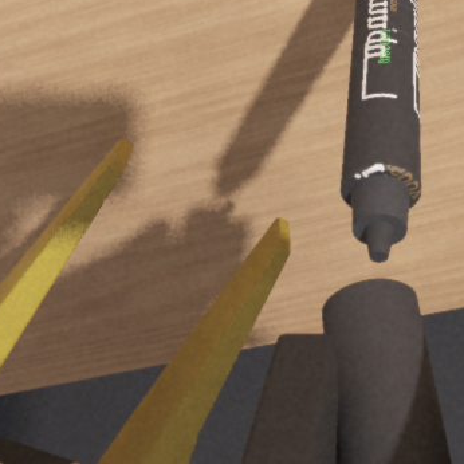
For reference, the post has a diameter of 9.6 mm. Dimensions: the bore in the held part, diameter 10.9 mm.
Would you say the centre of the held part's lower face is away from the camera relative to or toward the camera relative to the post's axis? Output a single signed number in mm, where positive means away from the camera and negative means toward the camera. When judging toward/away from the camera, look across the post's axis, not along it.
1

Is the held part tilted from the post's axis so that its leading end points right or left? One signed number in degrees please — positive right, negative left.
-10

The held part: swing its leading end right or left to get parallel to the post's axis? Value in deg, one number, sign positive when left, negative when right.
-10
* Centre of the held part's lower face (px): (369, 305)
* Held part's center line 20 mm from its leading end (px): (391, 446)
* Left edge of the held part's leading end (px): (321, 311)
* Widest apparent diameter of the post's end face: 19 px
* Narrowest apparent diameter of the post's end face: 11 px
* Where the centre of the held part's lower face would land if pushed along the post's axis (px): (371, 262)
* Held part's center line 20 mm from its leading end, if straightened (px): (364, 448)
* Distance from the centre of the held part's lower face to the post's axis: 2 mm
